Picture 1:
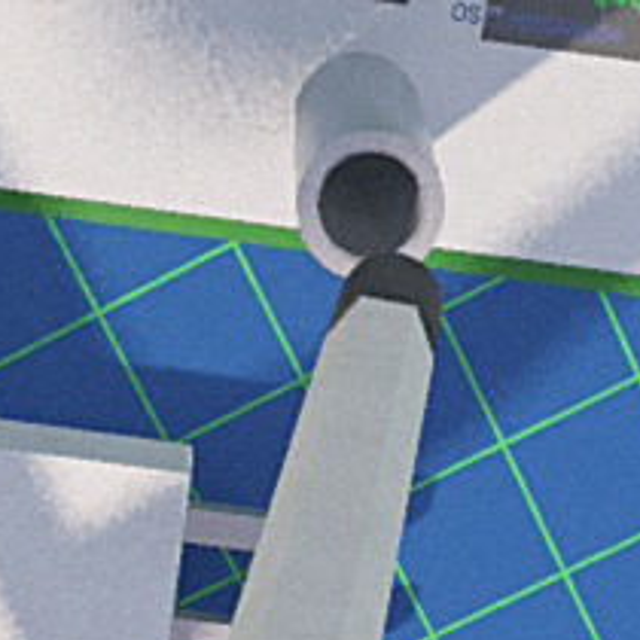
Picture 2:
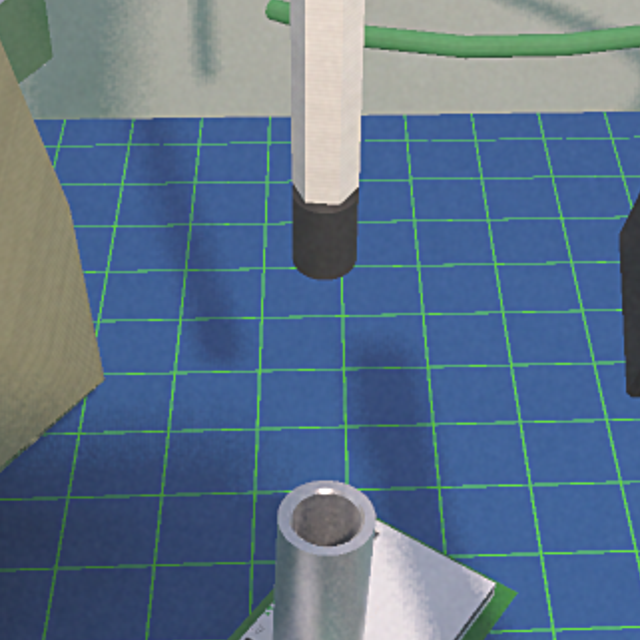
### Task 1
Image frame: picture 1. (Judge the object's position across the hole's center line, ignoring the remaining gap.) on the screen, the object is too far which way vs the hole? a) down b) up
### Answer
b
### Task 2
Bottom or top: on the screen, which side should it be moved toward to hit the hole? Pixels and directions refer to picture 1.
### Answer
bottom
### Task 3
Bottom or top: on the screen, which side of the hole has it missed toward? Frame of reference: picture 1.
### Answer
top
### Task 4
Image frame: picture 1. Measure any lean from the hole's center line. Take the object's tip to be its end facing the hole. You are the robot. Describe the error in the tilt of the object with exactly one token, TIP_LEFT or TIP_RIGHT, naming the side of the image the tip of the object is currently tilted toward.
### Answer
TIP_RIGHT
